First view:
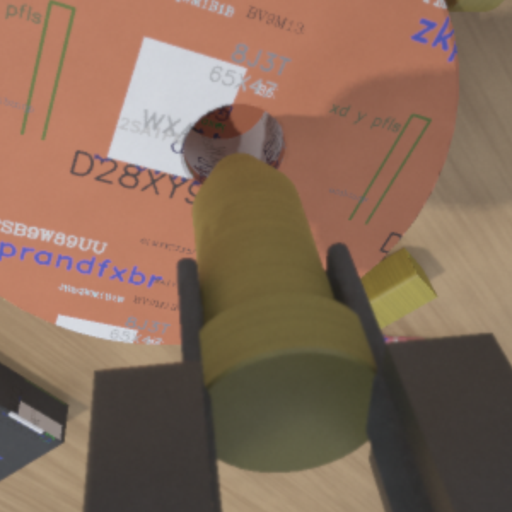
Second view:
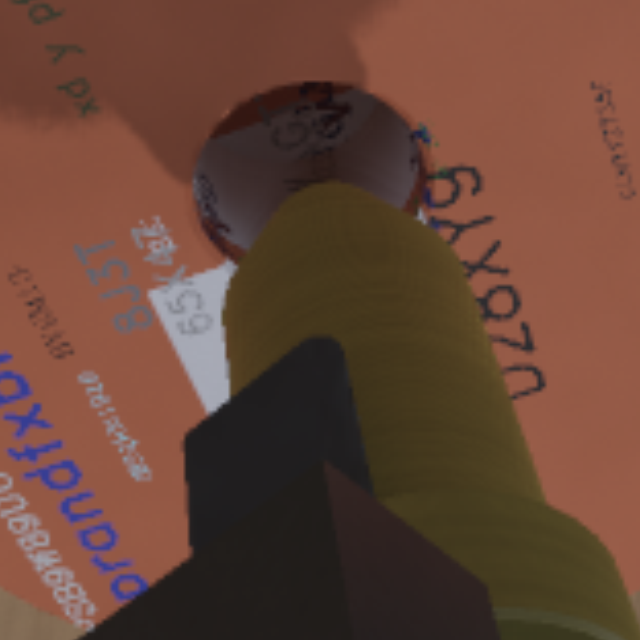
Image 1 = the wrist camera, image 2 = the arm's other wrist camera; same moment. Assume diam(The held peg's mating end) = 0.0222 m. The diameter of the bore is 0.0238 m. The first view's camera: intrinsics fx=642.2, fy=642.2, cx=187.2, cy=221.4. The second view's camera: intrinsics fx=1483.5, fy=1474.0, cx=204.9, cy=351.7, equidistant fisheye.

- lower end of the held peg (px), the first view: [238, 174]
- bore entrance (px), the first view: [234, 152]
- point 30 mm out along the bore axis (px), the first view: [252, 231]
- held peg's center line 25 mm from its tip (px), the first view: [253, 246]
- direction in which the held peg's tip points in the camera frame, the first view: [-0.05, -0.60, 0.80]
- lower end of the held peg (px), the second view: [328, 233]
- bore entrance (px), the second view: [311, 190]
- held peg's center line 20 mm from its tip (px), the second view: [357, 356]
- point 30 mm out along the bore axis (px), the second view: [350, 370]
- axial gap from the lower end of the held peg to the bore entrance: 8.6 mm
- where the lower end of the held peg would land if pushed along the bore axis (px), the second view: [317, 188]
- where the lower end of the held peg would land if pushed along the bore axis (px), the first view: [234, 154]
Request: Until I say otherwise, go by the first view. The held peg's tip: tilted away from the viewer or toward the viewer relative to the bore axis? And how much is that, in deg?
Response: 0°
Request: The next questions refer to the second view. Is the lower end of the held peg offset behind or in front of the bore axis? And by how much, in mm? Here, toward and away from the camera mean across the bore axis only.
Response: in front, 0.1 mm
